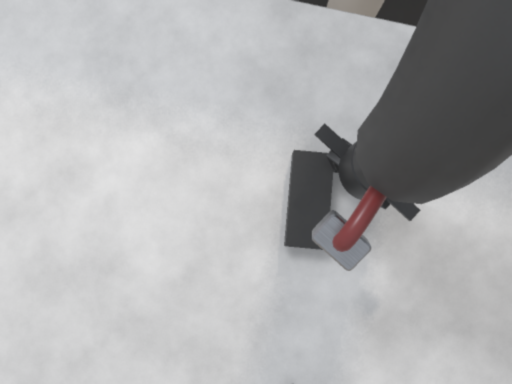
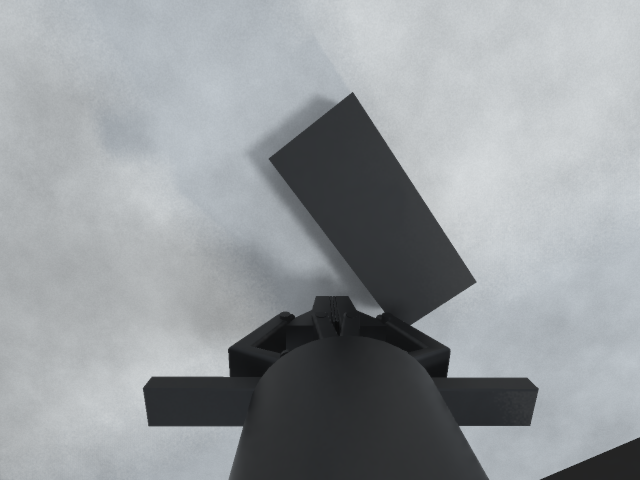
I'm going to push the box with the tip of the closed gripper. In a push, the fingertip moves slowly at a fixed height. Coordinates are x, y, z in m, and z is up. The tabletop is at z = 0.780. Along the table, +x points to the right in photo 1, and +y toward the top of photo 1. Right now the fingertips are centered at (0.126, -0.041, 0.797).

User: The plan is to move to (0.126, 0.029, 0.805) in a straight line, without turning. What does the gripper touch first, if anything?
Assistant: Nothing
